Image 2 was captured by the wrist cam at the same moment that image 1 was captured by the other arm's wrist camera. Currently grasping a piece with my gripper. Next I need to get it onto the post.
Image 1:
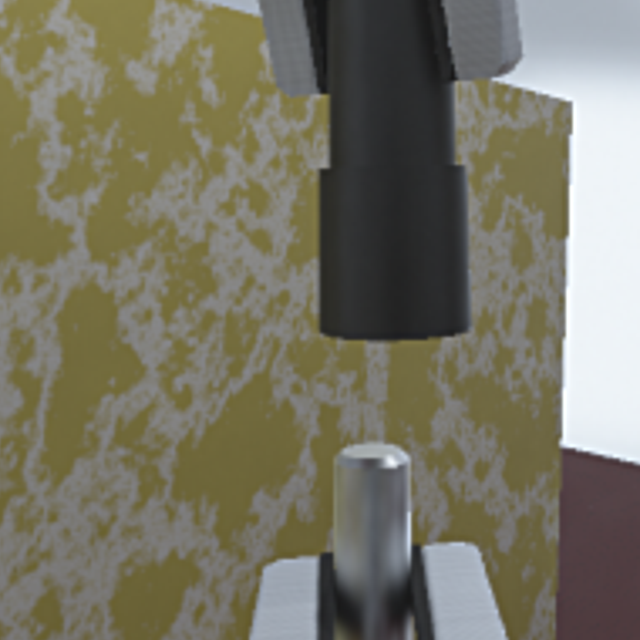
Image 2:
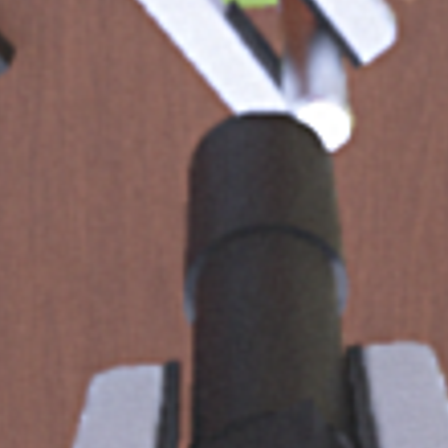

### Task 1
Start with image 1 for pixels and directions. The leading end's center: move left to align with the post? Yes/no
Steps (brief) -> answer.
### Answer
Leading end at (395, 330), post at (371, 450)
Gap along the axis ≈ 15.0 mm
Pushed straight on, it lands at (397, 472)
Its miss has a component of 26.1 px right
Scale that way ≈ 8.54 px/mm
Offset = 26.1 / 8.54 = 3.1 mm
So: yes
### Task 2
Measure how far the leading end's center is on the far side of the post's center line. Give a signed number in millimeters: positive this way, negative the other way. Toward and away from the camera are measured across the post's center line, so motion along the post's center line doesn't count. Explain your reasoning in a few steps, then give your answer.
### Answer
Image 1: leading end at (395, 330), post at (371, 450)
Image 2: leading end at (260, 169), post at (319, 127)
Let g be the gap along the axis, d the offset away from image 1's camera, and s the offset to the right in image 1
s ≈ 3.1 mm
In image 1 it looks 12.4 mm out along the axis: 0.97 g + 0.22 d = 12.4
In image 2 it looks 3.7 mm out along the axis: 0.63 g + 0.68 d + 0.39 s = 3.7
Solving: g = 15.1 mm, d = -10.4 mm
So: -10.4
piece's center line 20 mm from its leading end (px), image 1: (392, 154)
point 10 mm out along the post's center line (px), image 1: (370, 363)
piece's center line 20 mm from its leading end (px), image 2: (266, 306)
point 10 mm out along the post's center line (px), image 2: (325, 181)
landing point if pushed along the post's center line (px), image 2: (257, 89)
